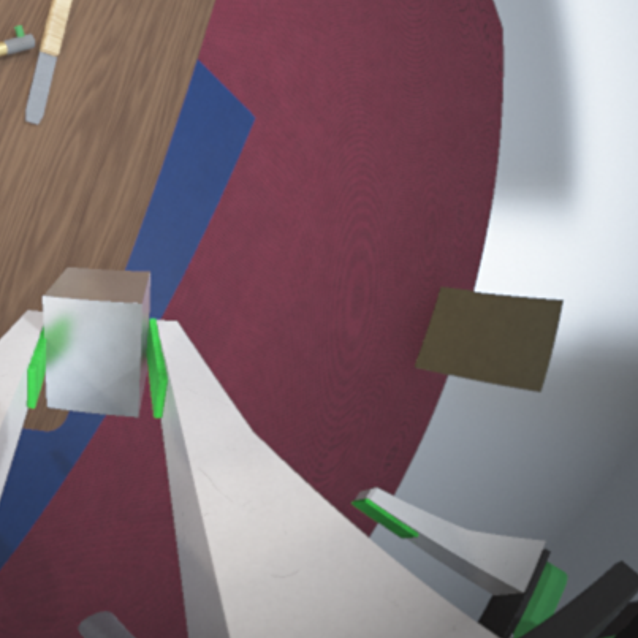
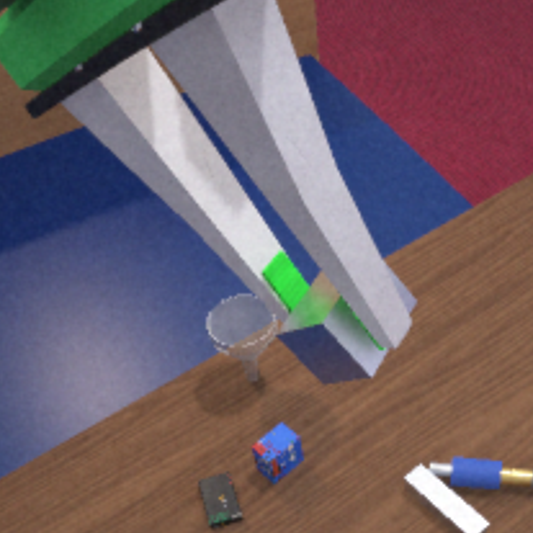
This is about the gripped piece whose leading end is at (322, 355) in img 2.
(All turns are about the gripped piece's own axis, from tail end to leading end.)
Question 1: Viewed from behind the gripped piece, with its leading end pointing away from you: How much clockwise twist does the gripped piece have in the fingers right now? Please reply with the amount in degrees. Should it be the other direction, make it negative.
8.5
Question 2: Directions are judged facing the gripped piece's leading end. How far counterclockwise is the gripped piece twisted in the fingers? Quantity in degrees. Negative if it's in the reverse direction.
8.5
